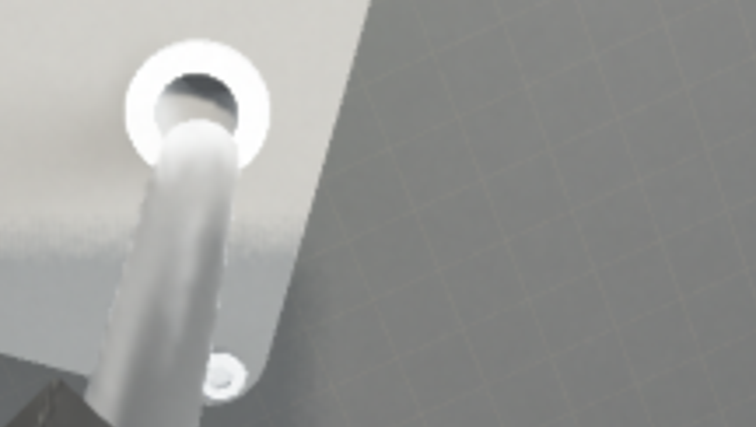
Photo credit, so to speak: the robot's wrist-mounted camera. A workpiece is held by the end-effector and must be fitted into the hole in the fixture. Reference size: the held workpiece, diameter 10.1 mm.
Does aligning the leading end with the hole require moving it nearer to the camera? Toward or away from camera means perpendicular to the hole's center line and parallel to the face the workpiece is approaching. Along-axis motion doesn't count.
Yes
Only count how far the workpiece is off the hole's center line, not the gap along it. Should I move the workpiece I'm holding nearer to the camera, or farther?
I should move it nearer.
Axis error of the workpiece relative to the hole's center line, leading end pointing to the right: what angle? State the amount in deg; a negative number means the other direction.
0
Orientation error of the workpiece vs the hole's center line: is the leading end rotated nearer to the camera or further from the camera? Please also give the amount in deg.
1° further
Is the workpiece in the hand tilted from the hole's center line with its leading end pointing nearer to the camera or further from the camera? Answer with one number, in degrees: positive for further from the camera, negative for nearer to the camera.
1
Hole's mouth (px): [196, 113]
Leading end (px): [199, 160]
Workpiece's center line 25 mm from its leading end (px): [184, 225]
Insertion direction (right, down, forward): [0.13, -0.33, 0.93]
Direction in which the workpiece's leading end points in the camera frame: [0.12, -0.32, 0.94]
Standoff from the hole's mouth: 11.8 mm
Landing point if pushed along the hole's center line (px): [205, 133]
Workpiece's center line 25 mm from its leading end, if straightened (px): [182, 228]
